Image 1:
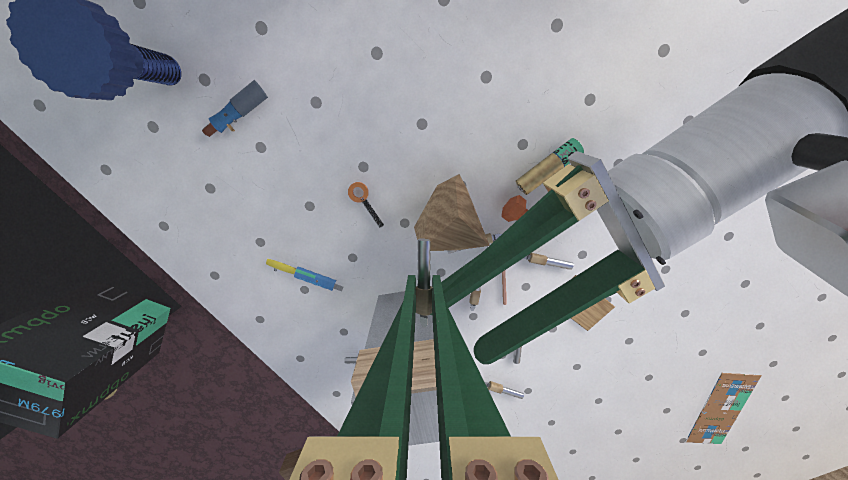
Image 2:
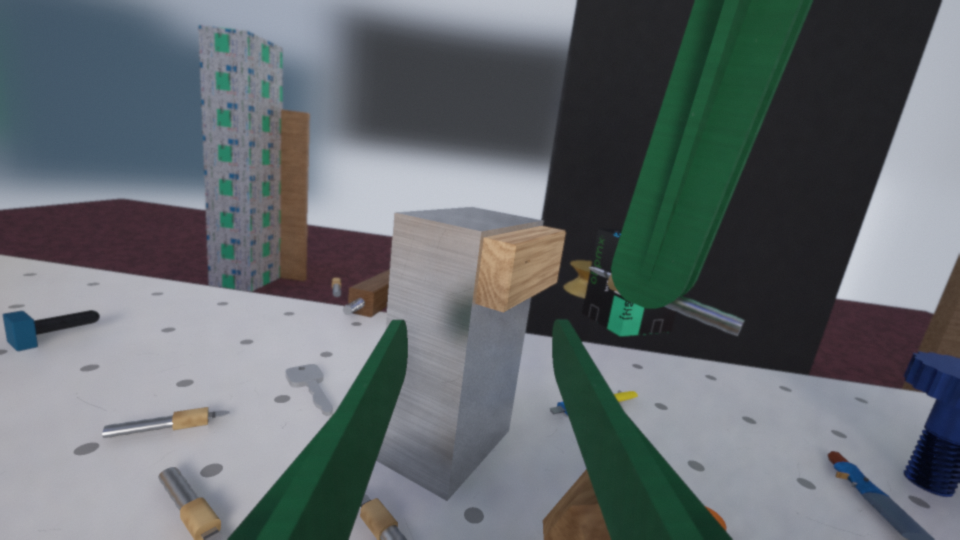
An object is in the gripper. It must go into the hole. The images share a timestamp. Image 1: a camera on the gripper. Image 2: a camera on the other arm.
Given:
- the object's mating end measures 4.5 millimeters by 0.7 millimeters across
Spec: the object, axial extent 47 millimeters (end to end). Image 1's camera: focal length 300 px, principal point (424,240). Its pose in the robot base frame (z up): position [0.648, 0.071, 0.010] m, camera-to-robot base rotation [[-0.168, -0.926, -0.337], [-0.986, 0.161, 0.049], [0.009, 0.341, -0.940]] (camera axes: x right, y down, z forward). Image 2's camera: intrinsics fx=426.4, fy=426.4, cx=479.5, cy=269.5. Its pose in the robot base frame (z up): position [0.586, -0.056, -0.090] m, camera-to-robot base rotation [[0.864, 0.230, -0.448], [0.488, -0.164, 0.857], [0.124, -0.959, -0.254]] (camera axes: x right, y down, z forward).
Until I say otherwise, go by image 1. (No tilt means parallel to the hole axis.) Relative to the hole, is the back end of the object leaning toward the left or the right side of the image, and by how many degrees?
Toward the right side, 10 degrees

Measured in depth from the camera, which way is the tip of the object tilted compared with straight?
Toward the camera

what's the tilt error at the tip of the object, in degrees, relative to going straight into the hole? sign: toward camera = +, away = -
+5°

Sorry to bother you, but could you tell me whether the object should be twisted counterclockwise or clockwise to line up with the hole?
Counterclockwise

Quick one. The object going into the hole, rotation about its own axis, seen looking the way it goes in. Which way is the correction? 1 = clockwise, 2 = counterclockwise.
2

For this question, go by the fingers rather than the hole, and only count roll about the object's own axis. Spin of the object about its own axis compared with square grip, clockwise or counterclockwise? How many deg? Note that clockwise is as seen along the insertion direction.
Can't tell exactly from this view: somewhere between 47° clockwise and 18° clockwise. A closer look or another angle would help.

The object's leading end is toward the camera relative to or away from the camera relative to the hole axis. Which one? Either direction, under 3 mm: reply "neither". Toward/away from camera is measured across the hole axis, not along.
toward

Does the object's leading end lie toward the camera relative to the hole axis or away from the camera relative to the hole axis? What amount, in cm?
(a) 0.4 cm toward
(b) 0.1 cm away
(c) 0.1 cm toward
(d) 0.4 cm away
a
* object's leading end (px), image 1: (423,327)
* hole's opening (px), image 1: (425,359)
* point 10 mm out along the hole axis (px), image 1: (422,344)
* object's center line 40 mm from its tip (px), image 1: (423,253)
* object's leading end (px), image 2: (589,268)
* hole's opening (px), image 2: (527,261)
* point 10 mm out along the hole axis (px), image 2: (552,267)
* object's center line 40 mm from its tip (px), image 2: (714,317)
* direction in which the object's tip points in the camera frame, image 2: [-0.75, -0.36, 0.56]
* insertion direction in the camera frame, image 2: [-0.86, -0.23, 0.45]
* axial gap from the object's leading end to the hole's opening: 2.4 cm
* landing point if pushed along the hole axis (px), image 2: (525,253)
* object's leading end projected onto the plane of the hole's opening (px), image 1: (431,363)
